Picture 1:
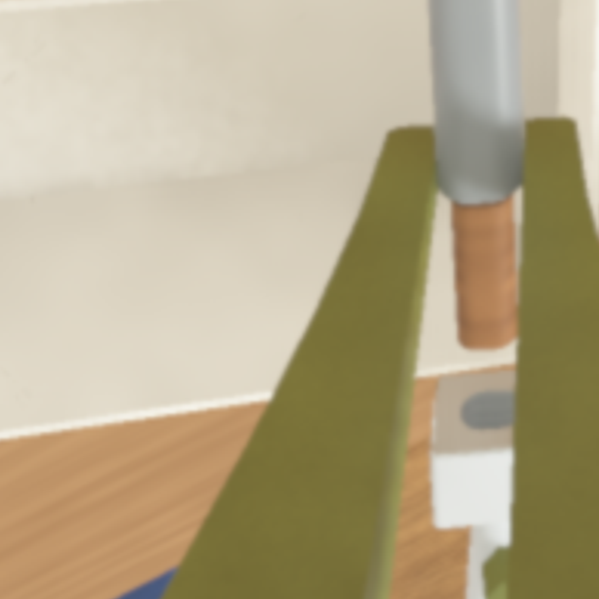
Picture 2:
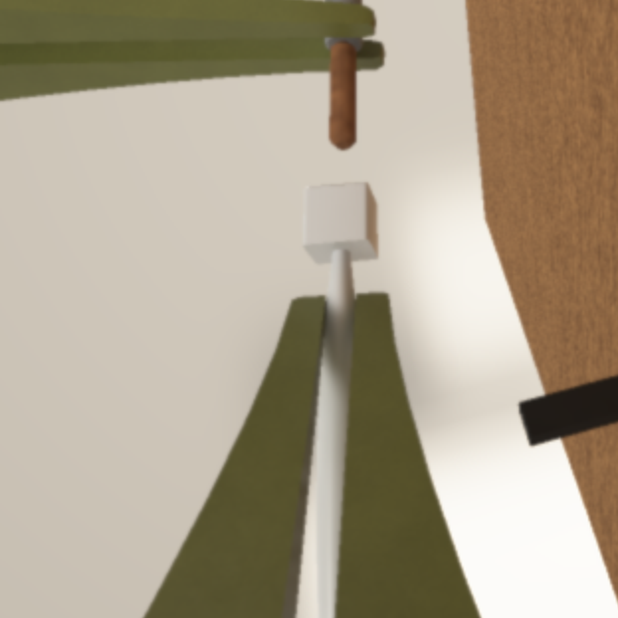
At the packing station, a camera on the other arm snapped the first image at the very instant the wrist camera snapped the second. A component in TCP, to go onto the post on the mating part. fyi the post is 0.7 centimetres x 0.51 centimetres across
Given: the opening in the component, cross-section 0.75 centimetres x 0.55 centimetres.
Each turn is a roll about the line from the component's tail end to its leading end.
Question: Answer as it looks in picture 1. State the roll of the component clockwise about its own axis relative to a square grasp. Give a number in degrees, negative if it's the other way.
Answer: 7
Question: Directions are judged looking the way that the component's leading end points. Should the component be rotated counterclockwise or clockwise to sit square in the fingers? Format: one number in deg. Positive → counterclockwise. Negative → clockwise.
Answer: -7
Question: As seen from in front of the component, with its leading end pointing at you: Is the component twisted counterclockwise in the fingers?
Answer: No
